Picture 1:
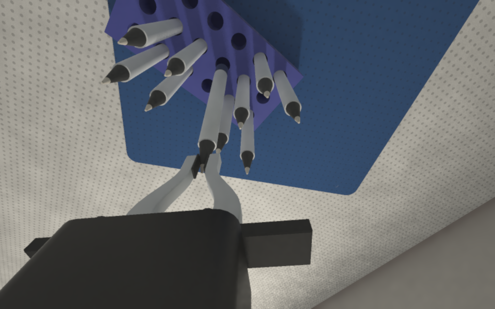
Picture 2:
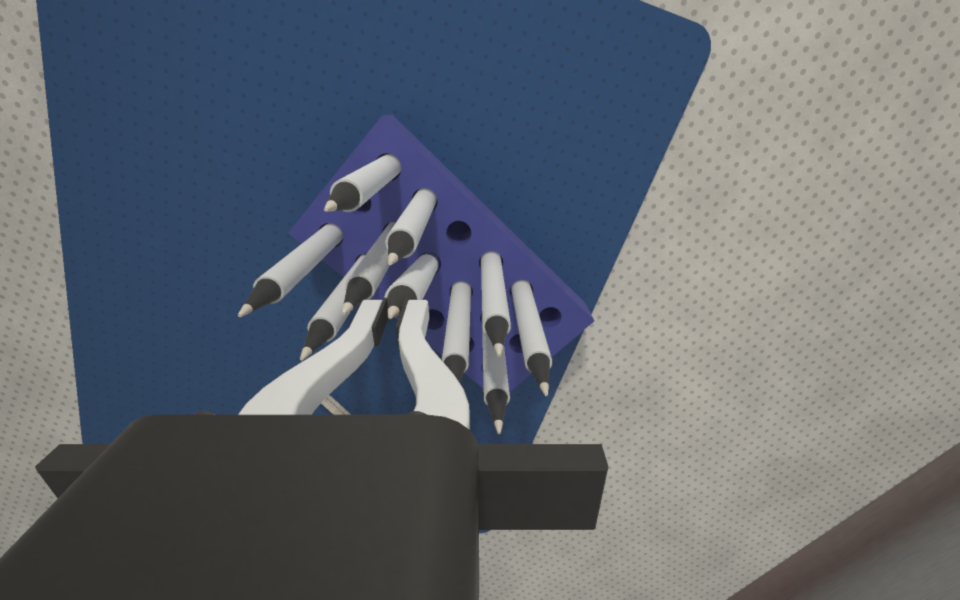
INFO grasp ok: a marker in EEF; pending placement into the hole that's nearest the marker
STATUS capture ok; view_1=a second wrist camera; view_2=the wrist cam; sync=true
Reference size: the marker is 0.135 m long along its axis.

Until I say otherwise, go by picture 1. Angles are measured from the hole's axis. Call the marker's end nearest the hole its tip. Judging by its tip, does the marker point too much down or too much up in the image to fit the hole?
up
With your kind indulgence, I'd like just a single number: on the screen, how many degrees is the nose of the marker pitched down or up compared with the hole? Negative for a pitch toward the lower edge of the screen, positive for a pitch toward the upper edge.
+12°
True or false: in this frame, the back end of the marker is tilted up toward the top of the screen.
False
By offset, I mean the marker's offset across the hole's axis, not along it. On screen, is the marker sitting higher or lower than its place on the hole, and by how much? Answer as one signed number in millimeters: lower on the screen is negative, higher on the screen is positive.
-3.0 mm
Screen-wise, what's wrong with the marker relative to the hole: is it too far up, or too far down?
It's too far down on the screen.
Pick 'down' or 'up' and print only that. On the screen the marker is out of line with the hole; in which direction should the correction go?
up
